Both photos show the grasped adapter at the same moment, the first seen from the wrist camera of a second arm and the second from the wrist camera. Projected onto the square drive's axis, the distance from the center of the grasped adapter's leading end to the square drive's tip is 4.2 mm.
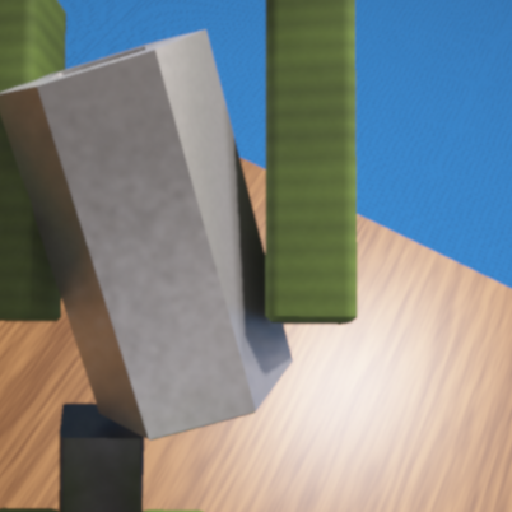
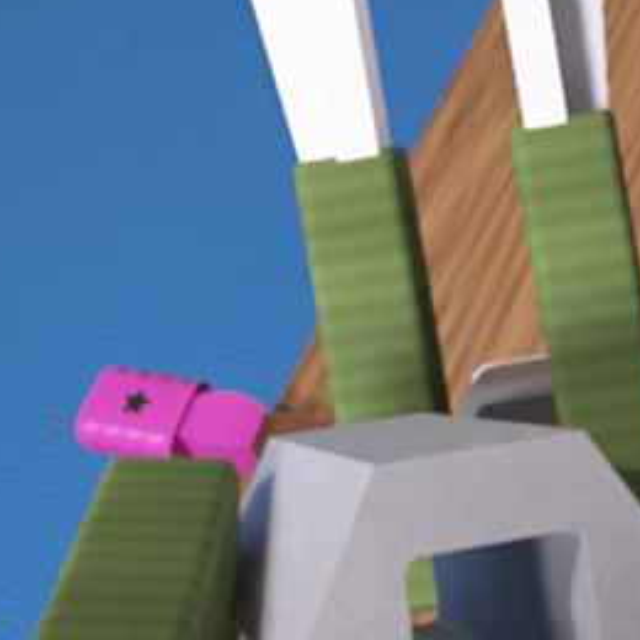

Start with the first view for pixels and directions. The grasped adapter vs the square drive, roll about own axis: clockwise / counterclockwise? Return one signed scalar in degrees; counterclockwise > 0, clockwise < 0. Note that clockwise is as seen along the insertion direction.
-1
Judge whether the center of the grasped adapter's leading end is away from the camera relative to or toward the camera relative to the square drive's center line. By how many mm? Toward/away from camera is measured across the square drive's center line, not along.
toward, 0.2 mm
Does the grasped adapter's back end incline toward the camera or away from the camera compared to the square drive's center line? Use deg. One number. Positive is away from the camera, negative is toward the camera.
-1
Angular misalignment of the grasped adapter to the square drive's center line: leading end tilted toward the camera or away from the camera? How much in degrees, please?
away, 1°
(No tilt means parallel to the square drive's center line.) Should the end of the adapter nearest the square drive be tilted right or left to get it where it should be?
left
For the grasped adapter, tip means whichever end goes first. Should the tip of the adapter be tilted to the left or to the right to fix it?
The tip should be tilted to the left.
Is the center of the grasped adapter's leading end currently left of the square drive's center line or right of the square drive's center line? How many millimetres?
right, 10.6 mm
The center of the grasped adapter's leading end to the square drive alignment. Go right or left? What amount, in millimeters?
left, 10.6 mm
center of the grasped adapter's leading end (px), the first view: [195, 389]
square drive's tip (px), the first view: [102, 420]
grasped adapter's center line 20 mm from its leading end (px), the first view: [146, 224]
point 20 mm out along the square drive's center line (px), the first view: [104, 251]
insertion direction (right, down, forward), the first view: [-0.02, 0.97, 0.26]
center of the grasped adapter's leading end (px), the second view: [364, 562]
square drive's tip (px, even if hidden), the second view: [512, 540]
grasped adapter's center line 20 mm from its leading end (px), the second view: [428, 597]
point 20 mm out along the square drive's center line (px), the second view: [505, 591]
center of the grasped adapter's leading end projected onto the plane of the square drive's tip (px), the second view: [370, 552]
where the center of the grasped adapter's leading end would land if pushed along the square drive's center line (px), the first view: [194, 424]
